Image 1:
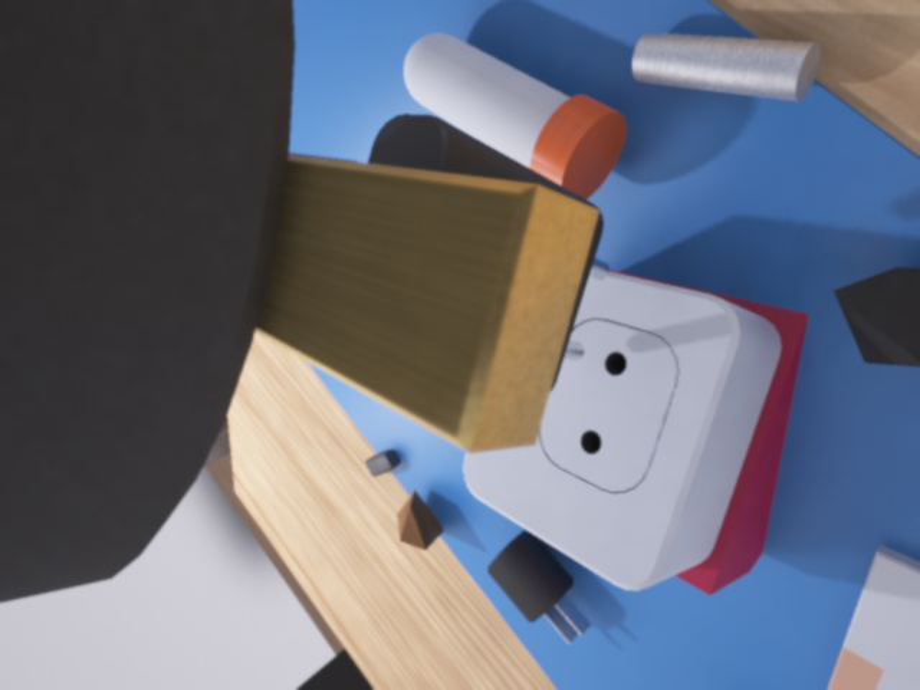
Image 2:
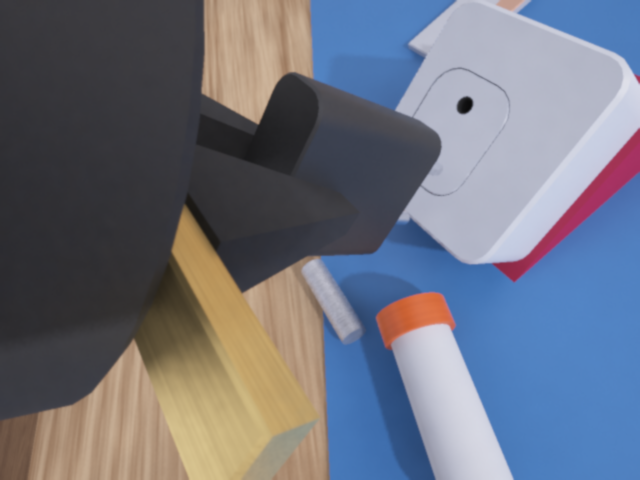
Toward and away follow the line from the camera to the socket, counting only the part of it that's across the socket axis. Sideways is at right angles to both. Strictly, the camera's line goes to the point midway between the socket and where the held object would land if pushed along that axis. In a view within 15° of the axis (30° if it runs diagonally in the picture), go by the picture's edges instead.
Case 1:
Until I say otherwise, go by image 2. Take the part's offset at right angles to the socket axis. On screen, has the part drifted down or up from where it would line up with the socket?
Down
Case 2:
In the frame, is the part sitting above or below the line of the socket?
Below
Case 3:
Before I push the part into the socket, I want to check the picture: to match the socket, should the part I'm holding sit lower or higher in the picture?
higher
